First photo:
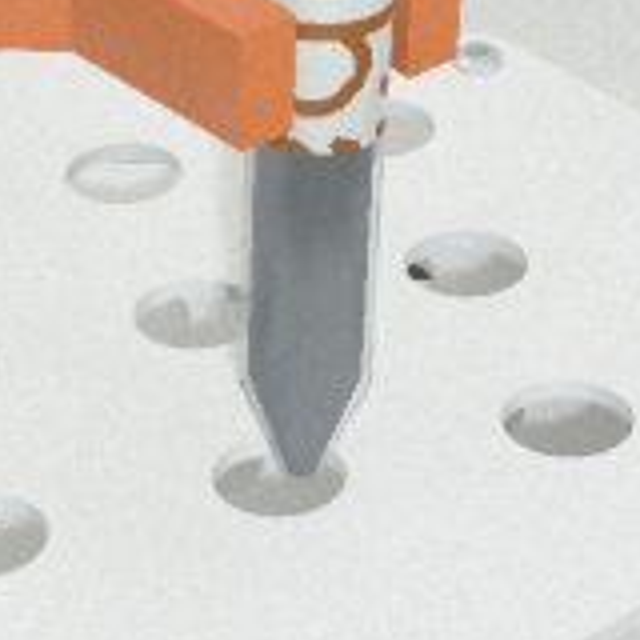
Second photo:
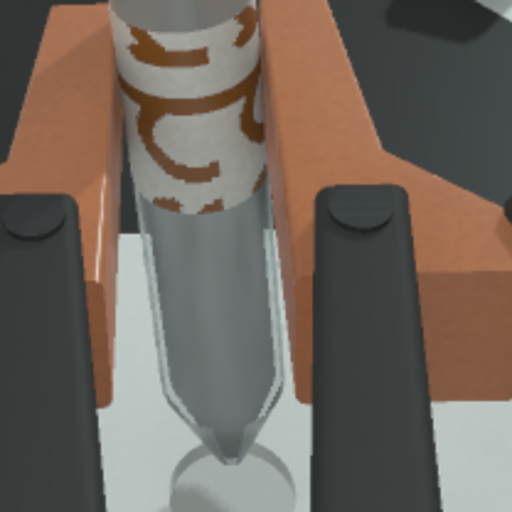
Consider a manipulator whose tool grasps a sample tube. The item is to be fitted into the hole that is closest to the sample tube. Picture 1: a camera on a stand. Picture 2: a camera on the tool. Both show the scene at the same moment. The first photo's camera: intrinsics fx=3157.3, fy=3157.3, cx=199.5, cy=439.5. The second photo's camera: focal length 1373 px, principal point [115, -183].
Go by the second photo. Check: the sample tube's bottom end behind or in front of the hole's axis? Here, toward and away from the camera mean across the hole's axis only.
behind
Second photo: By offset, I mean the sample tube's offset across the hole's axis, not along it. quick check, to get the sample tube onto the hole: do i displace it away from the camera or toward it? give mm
toward the camera, 3 mm
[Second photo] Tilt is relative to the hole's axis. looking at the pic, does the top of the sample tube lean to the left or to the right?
left
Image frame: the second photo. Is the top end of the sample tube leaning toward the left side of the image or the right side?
Left side
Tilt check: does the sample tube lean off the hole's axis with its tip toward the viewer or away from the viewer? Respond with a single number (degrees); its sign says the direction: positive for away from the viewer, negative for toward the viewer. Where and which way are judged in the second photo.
-1
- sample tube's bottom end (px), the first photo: [300, 475]
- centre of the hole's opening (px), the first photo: [279, 475]
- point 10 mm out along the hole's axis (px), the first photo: [277, 396]
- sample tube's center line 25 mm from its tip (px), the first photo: [309, 266]
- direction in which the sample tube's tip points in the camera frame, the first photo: [-0.02, 0.82, 0.57]
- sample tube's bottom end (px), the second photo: [230, 452]
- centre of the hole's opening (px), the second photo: [232, 493]
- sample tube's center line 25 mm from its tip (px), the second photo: [213, 287]
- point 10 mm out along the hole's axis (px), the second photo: [230, 431]
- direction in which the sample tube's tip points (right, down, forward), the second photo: [0.11, 0.89, 0.45]
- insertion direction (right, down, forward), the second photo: [0.06, 0.88, 0.46]
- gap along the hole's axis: 2 mm
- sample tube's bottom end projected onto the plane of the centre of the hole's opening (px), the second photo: [231, 464]
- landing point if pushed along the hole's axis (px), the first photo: [300, 491]
